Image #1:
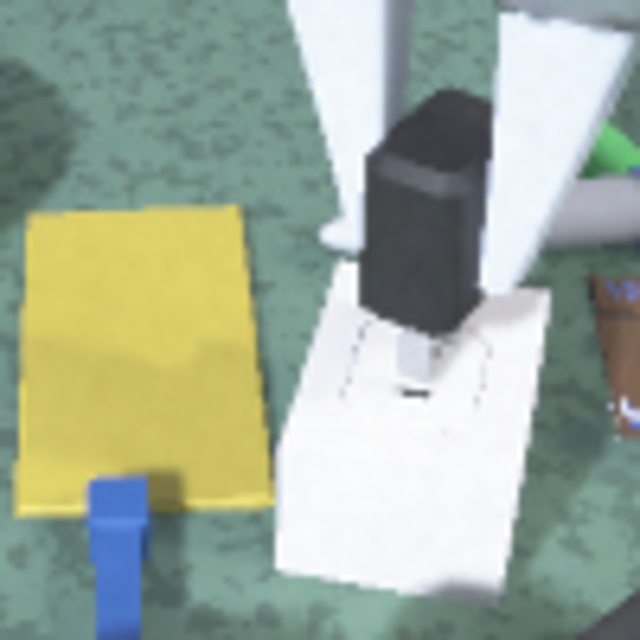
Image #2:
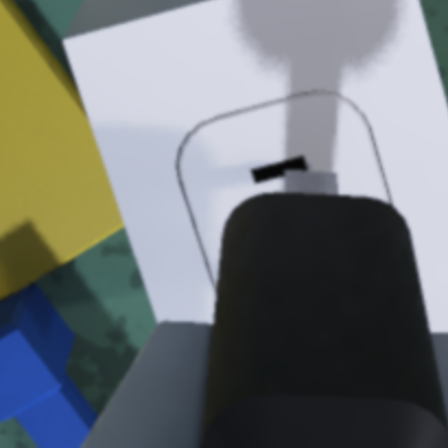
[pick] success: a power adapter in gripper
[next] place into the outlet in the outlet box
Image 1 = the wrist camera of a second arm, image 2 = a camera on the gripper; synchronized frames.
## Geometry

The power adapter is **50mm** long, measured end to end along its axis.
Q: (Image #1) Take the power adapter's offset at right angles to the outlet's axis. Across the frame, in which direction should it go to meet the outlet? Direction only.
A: left
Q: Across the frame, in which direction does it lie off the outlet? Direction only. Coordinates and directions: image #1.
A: right
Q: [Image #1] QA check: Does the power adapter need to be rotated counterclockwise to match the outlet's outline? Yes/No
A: Yes
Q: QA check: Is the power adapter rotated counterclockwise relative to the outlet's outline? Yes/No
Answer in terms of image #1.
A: No
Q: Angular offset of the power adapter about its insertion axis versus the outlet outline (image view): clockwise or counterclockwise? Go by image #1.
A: clockwise
